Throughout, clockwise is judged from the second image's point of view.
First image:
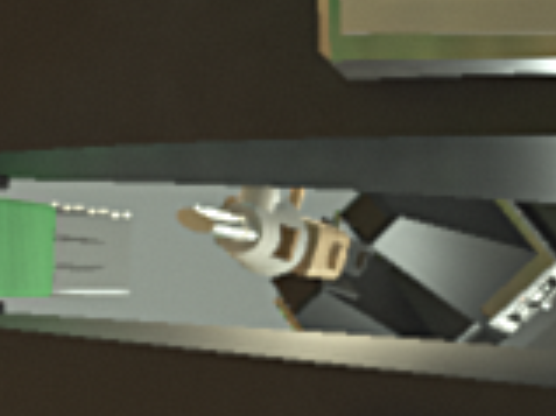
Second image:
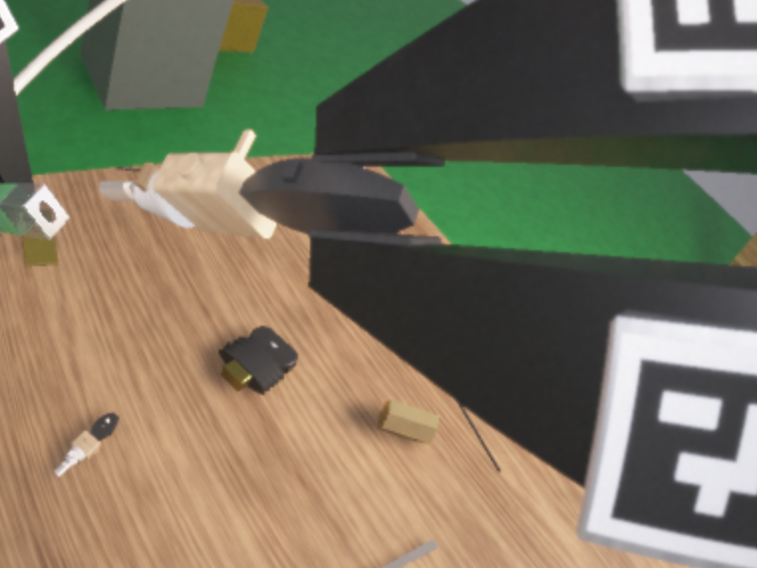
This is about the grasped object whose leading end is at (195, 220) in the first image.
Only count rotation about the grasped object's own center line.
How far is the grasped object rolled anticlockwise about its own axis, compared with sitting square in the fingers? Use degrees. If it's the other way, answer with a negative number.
-31
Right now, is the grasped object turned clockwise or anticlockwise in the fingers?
clockwise
